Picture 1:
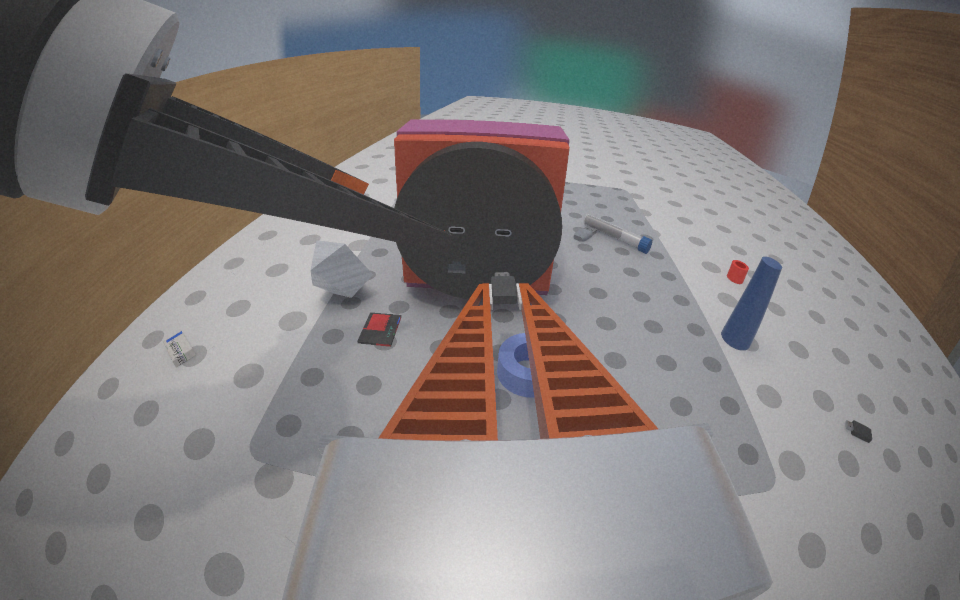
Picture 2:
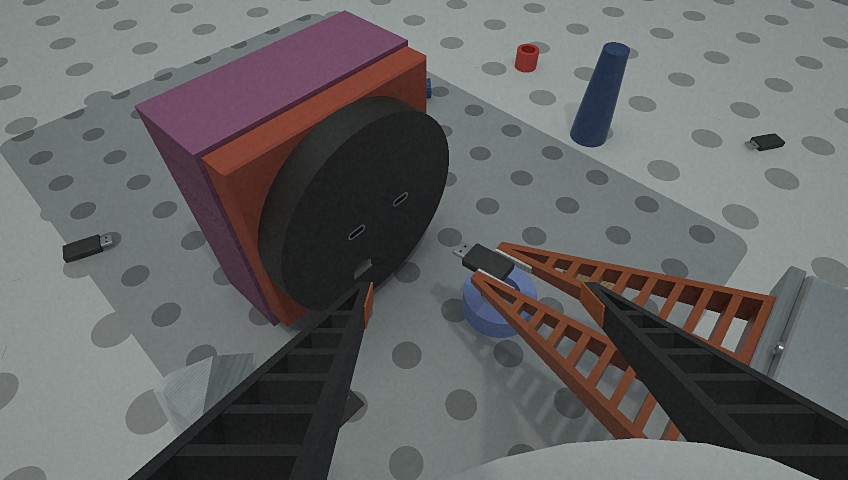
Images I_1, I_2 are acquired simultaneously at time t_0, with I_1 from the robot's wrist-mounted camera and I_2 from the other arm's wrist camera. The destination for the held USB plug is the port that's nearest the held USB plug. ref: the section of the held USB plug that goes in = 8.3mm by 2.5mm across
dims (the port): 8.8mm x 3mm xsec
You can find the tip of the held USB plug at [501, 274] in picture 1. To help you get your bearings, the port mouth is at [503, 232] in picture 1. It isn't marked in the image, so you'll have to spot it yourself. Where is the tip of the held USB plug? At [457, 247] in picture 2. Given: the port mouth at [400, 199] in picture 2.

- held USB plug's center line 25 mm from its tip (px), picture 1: [504, 297]
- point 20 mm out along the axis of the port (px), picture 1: [503, 247]
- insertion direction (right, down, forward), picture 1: [0.06, -0.60, 0.80]
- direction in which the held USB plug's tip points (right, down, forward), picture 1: [-0.01, -0.53, 0.85]
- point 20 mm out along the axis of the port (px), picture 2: [430, 219]
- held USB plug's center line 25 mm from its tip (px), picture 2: [501, 271]
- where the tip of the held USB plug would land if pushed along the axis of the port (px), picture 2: [400, 208]
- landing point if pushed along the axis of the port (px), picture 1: [502, 242]

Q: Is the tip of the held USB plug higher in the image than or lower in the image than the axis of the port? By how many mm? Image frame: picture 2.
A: lower, 3.9 mm

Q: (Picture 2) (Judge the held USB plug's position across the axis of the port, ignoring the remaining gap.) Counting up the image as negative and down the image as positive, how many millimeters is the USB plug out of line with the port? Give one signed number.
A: +3.9 mm

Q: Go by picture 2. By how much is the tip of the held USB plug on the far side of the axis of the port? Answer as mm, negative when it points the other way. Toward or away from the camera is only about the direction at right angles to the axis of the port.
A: 5.8

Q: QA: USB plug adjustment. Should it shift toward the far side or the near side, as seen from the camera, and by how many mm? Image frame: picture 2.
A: Near side, 5.8 mm

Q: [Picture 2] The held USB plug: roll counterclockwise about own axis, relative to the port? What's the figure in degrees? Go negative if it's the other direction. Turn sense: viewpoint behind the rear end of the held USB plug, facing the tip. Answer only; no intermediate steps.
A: 2

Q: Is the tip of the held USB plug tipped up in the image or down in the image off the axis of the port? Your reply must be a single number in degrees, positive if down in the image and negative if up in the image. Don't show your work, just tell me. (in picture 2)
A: 6

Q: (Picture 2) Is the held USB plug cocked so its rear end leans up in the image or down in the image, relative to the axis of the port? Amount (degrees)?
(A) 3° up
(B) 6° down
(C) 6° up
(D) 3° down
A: C
